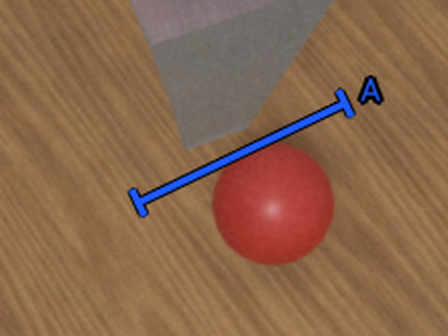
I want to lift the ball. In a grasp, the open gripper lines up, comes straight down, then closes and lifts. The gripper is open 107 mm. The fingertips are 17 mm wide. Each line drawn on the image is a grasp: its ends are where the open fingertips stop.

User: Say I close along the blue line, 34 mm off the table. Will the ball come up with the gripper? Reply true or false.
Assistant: false
